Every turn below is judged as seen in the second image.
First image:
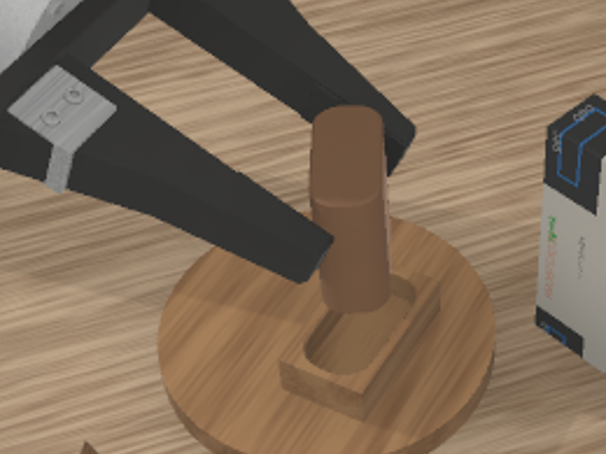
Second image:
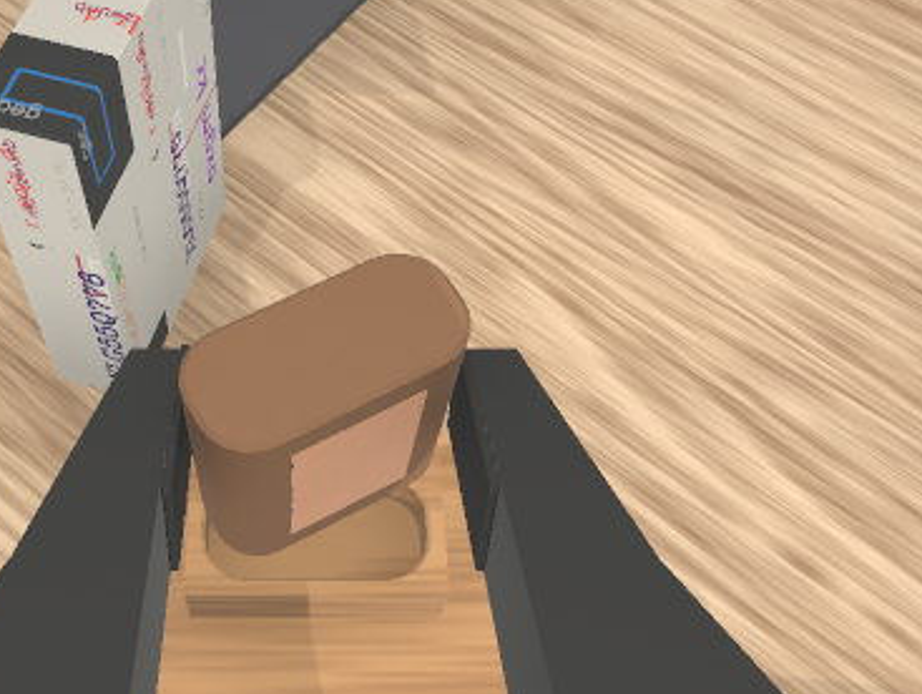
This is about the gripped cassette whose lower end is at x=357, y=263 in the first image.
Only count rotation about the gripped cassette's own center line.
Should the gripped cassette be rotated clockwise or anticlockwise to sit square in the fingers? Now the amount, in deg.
28 degrees clockwise
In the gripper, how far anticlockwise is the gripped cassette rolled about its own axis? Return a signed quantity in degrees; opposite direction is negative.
+28
